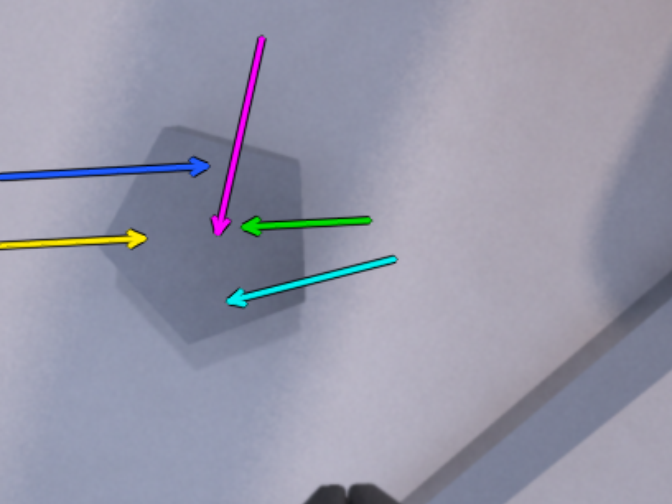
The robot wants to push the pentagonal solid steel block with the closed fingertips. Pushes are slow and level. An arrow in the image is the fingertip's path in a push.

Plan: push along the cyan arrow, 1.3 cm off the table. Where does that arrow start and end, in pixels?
From (393, 259) to (229, 301)

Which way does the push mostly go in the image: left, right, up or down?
left

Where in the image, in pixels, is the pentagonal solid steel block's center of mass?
(216, 232)

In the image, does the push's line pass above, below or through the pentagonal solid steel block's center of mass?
Below it

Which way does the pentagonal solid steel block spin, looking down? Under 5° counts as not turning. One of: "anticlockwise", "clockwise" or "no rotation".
clockwise
